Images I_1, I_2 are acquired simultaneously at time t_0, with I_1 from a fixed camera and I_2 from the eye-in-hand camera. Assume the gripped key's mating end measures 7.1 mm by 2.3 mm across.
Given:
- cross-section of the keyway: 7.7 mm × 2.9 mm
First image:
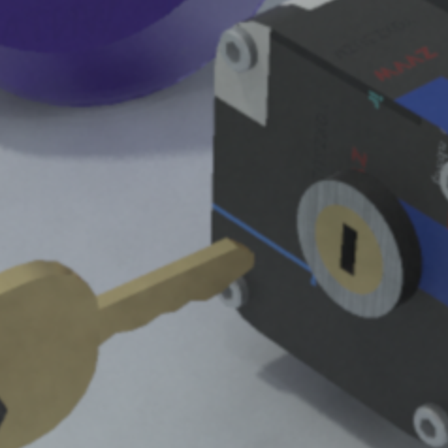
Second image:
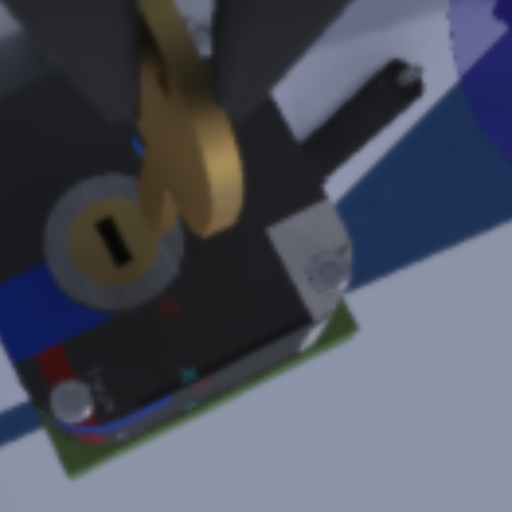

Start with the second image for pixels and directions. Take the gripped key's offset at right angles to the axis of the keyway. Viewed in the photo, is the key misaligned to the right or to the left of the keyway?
Right
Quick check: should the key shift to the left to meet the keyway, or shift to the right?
It should shift to the left.
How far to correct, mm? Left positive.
6 mm
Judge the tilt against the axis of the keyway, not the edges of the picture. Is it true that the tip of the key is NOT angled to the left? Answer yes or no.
no
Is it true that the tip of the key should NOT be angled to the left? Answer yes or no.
yes
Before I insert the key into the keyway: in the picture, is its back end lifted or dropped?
Lifted
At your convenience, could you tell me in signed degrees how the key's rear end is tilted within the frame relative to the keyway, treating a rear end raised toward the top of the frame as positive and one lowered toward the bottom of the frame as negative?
+2.1°
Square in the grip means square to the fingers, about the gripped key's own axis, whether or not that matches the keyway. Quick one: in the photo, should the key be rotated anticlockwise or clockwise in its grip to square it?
It should be rotated clockwise in its grip.
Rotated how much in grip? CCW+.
+23.7°
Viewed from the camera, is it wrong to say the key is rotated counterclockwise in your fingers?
No
